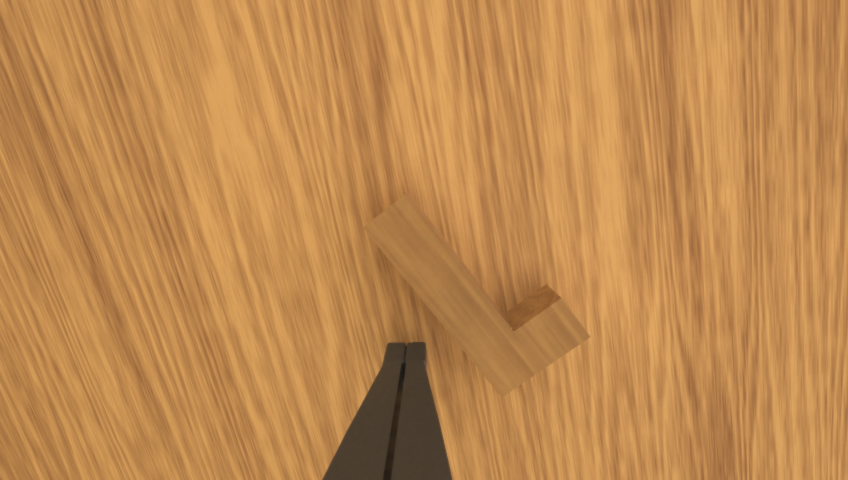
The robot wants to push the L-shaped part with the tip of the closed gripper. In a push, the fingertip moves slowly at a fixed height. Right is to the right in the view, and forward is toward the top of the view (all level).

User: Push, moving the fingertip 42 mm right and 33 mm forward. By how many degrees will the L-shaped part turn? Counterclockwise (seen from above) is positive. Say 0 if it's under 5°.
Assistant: 37

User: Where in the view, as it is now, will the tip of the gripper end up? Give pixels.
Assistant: (504, 282)

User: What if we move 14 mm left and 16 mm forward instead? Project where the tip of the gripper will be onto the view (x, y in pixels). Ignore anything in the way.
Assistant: (373, 321)
